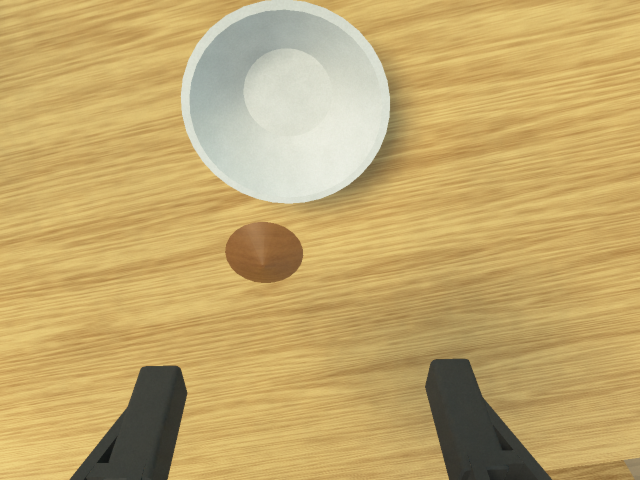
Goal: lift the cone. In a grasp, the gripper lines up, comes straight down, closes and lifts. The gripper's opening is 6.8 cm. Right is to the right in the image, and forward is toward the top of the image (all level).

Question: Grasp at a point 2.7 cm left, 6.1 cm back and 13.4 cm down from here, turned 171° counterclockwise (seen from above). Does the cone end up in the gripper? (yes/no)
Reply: no
